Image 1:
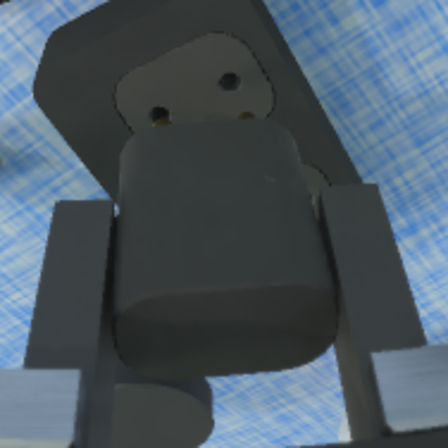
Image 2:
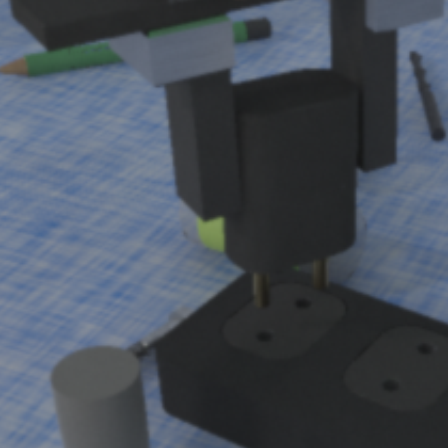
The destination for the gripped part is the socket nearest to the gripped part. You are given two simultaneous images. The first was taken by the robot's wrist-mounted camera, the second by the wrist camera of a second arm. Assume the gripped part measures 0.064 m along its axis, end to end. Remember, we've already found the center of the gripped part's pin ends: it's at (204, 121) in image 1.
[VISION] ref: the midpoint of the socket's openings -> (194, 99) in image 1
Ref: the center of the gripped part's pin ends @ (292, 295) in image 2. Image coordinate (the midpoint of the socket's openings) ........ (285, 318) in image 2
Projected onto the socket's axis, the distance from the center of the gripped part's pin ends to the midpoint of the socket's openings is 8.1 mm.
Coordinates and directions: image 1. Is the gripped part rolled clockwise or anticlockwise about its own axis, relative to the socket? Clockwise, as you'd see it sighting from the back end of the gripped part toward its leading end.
Clockwise

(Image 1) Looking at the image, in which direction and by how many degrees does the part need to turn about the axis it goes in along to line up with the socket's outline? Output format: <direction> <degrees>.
counterclockwise 26

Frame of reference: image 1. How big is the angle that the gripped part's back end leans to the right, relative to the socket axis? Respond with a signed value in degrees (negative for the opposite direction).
2

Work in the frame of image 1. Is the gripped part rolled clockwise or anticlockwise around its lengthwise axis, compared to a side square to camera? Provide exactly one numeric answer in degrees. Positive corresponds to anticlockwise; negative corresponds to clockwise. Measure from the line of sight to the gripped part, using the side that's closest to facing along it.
-2

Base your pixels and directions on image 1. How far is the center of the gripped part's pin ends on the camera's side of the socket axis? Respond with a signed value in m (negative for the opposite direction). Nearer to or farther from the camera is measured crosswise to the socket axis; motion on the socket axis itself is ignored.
-0.0009

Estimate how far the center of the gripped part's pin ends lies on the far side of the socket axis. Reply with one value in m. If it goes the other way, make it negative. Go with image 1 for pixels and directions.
0.0009
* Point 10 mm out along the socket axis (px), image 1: (195, 123)
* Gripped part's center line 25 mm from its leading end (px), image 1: (211, 189)
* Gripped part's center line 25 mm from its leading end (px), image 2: (290, 219)
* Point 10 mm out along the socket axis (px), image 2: (283, 290)
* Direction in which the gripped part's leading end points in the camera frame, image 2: [-0.03, 0.85, 0.53]
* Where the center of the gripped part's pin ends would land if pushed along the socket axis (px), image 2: (293, 318)
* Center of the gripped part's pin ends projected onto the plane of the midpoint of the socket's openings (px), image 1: (203, 102)
